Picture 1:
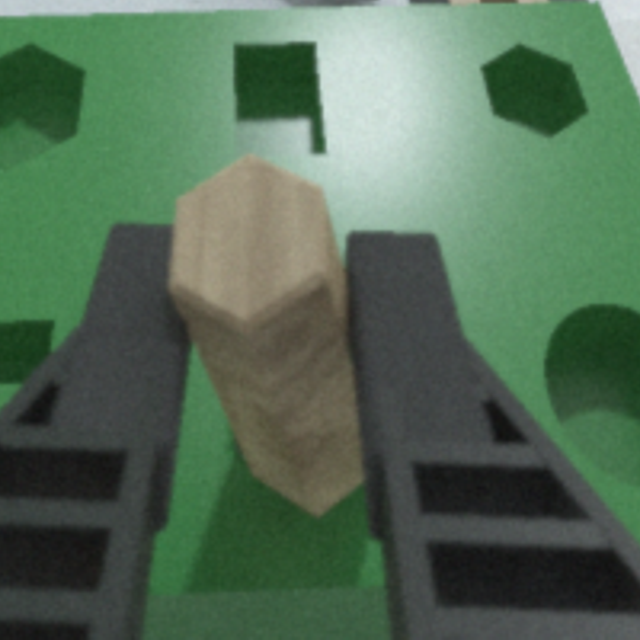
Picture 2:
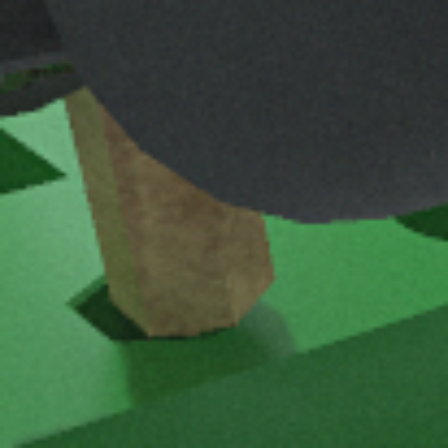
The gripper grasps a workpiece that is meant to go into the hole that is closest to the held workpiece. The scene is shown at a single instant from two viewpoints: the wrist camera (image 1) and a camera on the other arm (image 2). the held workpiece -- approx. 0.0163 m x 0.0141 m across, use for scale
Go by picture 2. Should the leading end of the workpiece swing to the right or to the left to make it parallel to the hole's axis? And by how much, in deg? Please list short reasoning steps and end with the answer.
Leading end at (195, 296)
10 mm back along its center line: (177, 212)
If it were straight, that would be at (192, 206)
The difference has a component of 15.4 px to the left
At about 10.4 px/mm, that's 15.4 / 10.4 = 1.5 mm
Its rear end leans asin(1.5 / 10) = 9° that way, so its leading end points to the right
=> 9 deg left
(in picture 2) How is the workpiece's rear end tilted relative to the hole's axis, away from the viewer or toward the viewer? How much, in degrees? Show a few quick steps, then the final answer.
If it were straight, the workpiece would be seen about 62° from end-on
It's seen about 56° from end-on
Its rear end leans 62 - 56 = 6° toward the viewer, so its leading end points away from the viewer
=> 6 deg toward
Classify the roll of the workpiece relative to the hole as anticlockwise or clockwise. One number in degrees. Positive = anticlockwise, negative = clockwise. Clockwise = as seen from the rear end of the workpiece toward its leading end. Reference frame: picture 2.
-3
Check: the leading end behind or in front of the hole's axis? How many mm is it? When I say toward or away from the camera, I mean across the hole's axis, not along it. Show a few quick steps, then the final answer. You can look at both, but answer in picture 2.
Picture 2: leading end at (195, 296), hole at (160, 300)
Picture 1: leading end at (315, 429), hole at (295, 402)
Let g be the gap along the axis, d the offset away from picture 2's camera, and s the offset to the right in picture 2
s ≈ 3.4 mm
In picture 2 it looks 0.3 mm out along the axis: 0.88 g + 0.47 d = 0.3
In picture 1 it looks -2.4 mm out along the axis: 0.38 g + 0.85 d - 0.36 s = -2.4
Solving: g = 1.4 mm, d = -2.0 mm
=> 2.0 mm in front
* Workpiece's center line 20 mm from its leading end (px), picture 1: (286, 348)
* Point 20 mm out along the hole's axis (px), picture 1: (299, 314)
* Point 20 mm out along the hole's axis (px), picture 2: (153, 118)
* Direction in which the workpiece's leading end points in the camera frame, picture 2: [0.11, 0.82, 0.56]
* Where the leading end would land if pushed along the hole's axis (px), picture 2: (195, 308)
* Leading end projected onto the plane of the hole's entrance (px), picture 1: (314, 435)
